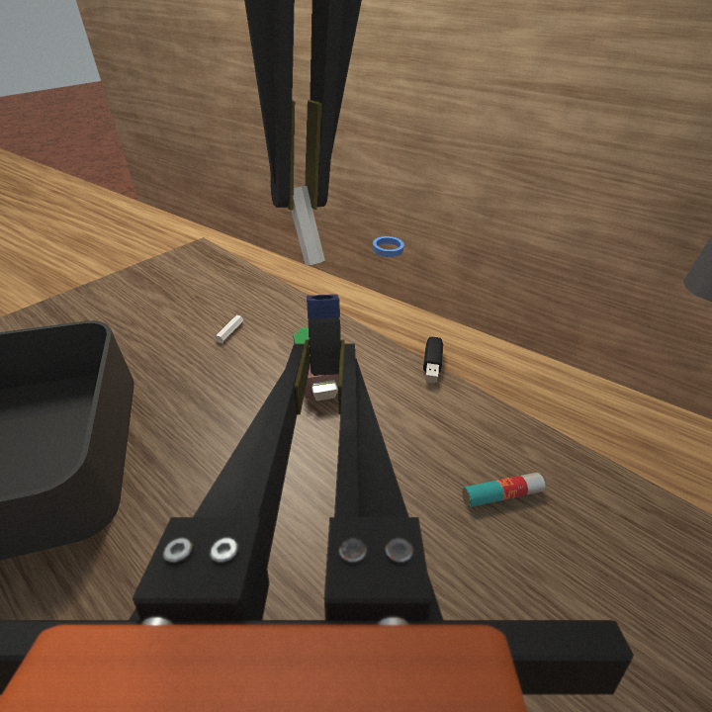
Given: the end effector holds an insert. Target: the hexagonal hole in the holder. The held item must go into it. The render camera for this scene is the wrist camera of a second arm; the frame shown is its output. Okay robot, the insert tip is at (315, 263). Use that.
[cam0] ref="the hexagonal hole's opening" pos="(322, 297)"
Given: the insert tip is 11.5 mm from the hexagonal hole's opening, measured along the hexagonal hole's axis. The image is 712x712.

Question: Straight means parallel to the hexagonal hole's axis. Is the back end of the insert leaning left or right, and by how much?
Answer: Left, 12°
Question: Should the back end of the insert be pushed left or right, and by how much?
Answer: Right, 12°
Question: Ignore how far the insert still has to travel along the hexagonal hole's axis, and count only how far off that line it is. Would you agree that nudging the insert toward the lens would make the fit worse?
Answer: No
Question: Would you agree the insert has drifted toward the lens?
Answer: No
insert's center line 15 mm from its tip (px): (305, 223)
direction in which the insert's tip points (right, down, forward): [0.22, 0.92, 0.32]
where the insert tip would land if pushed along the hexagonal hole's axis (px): (316, 292)
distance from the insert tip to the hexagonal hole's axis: 9.9 mm
